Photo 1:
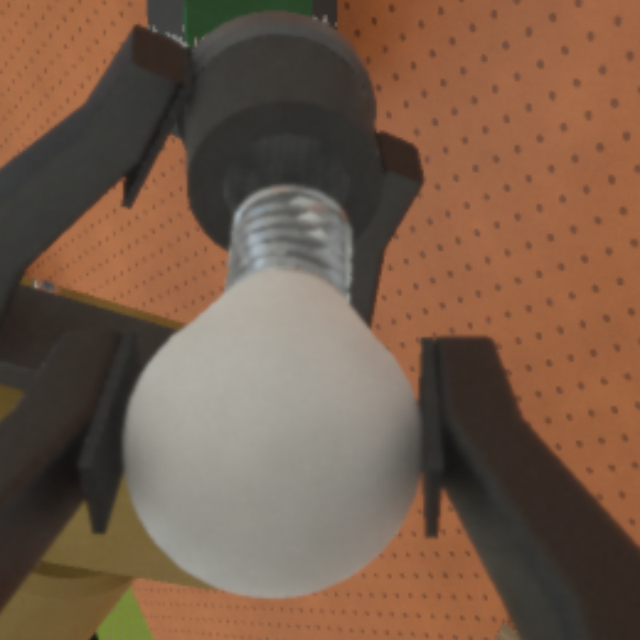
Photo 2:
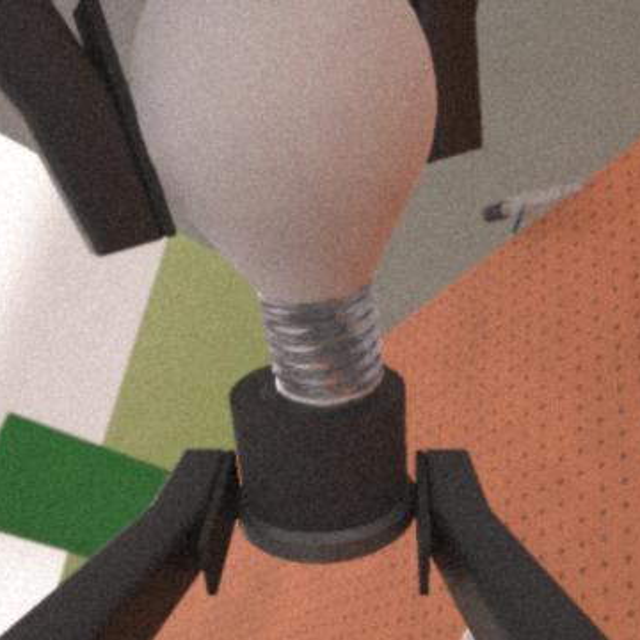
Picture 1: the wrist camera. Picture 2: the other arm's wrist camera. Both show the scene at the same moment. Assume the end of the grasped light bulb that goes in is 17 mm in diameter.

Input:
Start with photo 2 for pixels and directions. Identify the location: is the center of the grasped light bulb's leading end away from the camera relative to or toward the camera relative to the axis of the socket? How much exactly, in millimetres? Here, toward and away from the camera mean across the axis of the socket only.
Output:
Toward, 3.7 mm
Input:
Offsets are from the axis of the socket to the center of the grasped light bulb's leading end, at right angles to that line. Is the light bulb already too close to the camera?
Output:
Yes
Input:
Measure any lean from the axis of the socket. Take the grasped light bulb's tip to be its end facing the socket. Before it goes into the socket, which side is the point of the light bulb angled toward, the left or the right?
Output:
It's angled toward the right.
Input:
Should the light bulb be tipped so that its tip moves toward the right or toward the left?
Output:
Its tip should move toward the left.
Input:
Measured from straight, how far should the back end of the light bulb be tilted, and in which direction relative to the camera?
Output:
9°, away from the camera
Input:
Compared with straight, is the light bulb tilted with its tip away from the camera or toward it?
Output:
It's tilted with its tip away from the camera.
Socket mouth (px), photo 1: [286, 189]
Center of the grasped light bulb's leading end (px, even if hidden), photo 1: [292, 226]
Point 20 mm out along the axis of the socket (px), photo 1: [297, 278]
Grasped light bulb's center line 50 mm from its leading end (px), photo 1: [268, 534]
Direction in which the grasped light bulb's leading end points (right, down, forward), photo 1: [0.00, -0.79, 0.61]
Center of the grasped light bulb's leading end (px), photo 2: [330, 377]
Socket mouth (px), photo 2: [317, 388]
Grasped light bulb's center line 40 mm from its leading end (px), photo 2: [284, 88]
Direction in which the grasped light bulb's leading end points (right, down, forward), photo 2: [0.09, 0.76, 0.65]
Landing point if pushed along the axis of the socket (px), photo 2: [331, 397]
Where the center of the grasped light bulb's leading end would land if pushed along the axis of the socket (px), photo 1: [291, 213]
